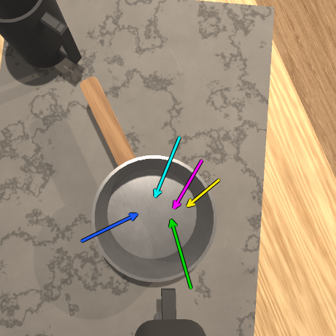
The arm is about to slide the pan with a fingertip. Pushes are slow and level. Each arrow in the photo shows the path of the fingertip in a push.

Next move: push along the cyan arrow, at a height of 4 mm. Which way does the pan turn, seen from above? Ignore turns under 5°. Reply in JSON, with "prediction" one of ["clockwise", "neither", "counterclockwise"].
{"prediction": "neither"}
